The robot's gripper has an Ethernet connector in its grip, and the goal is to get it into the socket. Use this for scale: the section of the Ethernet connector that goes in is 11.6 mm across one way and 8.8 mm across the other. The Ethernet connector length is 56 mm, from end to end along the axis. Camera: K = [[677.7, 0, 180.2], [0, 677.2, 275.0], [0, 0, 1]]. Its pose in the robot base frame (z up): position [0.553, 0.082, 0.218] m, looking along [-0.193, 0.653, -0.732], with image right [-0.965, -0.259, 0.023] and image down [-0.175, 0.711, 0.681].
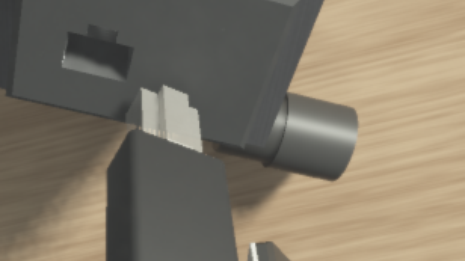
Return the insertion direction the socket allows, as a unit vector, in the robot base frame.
[0.00, 0.00, -1.00]
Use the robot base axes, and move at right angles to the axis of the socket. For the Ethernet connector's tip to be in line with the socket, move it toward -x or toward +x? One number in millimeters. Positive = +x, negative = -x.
13.5
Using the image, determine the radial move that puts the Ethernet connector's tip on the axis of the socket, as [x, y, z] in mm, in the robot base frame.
[13.5, -6.6, 0.0]
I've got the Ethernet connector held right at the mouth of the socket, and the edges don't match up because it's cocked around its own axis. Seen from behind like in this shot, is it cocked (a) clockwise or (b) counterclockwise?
a
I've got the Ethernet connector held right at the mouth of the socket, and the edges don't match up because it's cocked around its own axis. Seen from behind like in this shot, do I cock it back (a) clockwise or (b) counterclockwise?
b
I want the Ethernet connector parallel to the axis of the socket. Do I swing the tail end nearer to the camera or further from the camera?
nearer
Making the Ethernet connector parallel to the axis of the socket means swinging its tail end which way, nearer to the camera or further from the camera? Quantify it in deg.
nearer, 8°
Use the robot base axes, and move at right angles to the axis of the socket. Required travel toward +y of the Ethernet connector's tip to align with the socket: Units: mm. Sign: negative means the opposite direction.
-6.6
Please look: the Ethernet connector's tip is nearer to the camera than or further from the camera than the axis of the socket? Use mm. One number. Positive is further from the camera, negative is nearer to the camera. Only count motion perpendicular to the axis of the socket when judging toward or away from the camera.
8.6
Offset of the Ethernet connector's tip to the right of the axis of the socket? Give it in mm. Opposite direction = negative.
12.3
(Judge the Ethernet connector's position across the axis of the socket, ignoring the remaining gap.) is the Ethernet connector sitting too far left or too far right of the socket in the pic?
too far right
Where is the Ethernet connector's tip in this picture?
[161, 111]
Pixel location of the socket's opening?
[97, 57]
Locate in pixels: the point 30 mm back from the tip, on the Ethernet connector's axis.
[169, 230]
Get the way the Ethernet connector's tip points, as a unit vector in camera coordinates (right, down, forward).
[-0.06, -0.78, 0.62]
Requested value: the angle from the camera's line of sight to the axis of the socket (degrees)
26°
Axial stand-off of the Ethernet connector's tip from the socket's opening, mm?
1.7 mm
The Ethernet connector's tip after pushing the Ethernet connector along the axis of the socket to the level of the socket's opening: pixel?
[161, 106]
